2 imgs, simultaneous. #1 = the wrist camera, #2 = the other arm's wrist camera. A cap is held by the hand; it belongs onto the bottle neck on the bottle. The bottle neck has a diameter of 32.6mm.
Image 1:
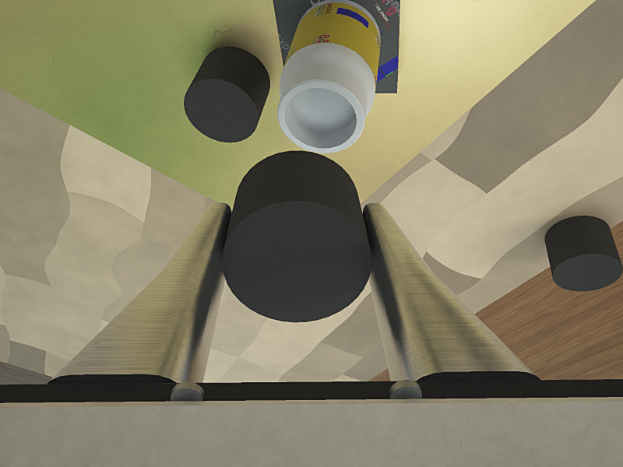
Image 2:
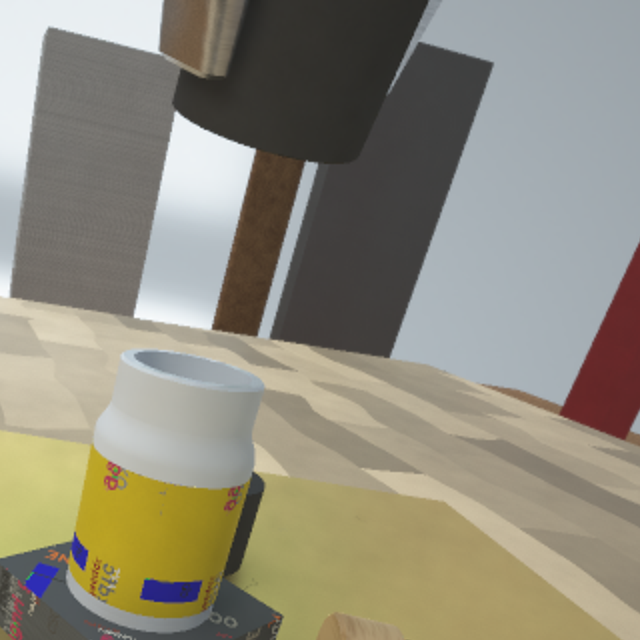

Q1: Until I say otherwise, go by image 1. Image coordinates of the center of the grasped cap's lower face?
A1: [297, 207]

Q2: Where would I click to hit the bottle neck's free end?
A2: [320, 119]

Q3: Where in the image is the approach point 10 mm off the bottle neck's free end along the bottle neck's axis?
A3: [316, 136]

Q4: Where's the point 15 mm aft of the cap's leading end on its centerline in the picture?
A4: [297, 234]

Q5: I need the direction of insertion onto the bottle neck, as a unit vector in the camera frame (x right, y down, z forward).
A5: [0.15, -0.75, 0.64]

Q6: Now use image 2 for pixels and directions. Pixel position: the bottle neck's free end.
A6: [192, 367]

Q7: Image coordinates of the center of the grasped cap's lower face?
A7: [264, 127]

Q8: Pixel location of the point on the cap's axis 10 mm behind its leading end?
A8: [285, 69]

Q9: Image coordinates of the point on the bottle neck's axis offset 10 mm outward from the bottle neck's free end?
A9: [203, 322]

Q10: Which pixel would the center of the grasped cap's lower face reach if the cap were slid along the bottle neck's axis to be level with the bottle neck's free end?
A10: [203, 371]

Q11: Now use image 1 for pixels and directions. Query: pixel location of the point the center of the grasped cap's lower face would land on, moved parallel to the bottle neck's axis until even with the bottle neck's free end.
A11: [319, 112]

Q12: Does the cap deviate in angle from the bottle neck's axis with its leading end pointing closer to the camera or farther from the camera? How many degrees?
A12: 19 deg farther

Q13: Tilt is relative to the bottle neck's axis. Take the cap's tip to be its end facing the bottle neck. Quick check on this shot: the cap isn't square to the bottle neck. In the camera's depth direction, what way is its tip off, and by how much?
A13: Away from the camera, 19°

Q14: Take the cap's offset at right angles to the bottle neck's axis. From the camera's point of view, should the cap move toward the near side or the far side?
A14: Toward the far side.

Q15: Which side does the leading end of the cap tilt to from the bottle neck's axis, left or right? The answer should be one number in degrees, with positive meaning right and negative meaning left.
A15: -6

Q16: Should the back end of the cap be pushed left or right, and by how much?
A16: Left, 6°

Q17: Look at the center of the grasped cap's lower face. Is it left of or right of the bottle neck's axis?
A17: left

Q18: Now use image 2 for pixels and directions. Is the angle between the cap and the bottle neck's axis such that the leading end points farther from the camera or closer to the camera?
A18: farther

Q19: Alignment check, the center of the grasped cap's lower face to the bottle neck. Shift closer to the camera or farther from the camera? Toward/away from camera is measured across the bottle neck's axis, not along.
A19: farther

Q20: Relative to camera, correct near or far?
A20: Far
